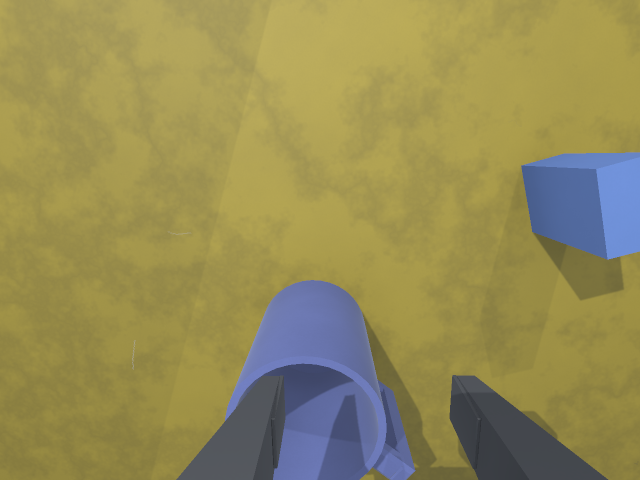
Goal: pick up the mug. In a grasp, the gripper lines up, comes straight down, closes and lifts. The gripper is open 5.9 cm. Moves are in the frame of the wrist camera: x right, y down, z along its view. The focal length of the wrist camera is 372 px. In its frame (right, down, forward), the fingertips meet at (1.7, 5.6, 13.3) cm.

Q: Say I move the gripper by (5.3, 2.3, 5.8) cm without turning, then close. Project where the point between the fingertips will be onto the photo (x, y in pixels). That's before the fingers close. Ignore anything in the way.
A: (455, 393)

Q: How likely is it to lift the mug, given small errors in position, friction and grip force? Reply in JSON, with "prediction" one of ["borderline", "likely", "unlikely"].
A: {"prediction": "unlikely"}
